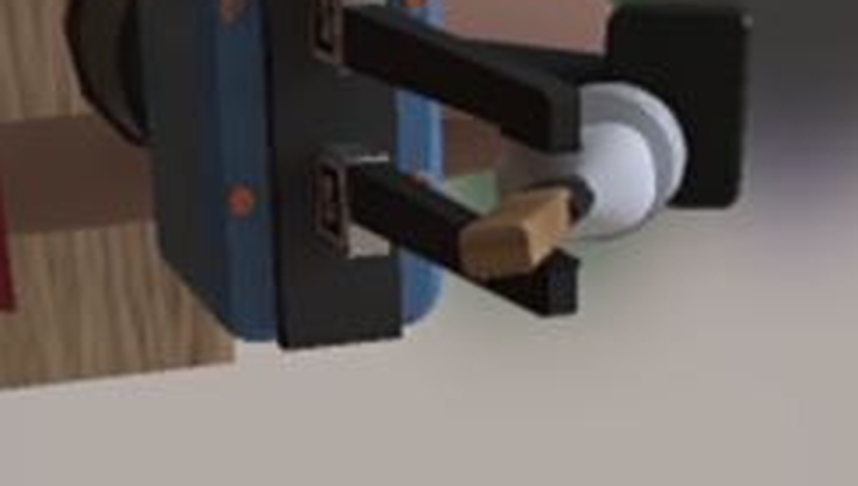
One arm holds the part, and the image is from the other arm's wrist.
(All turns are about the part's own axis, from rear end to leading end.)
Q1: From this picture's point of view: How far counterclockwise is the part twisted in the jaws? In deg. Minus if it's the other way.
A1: 10.4

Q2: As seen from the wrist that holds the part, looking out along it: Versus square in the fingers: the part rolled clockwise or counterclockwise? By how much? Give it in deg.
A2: Clockwise, 10.4°

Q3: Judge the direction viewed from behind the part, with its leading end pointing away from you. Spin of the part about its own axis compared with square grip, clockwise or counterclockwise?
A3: Clockwise
